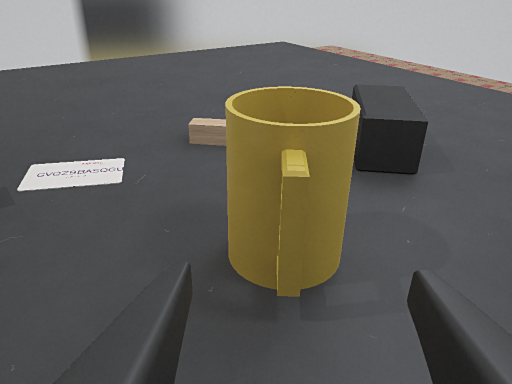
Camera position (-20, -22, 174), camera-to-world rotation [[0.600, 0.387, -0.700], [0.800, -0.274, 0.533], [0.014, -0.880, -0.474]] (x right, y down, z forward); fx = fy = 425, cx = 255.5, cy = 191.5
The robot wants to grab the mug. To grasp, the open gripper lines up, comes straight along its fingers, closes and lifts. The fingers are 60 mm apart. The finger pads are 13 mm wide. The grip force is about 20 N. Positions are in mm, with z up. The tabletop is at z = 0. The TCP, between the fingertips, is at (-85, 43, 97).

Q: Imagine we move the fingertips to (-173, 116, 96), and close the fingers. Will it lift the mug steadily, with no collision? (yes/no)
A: yes
